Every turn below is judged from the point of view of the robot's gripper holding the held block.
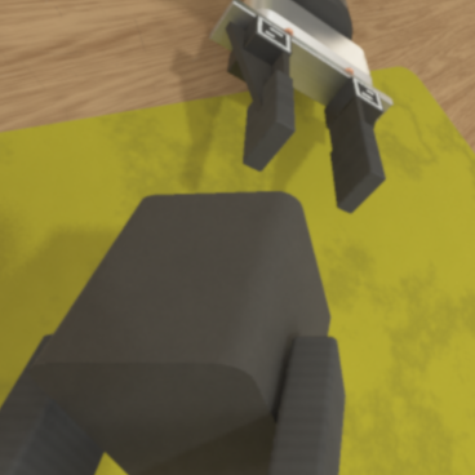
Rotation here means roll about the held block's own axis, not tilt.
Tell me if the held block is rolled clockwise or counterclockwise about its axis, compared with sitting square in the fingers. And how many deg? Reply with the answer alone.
Counterclockwise, 4°
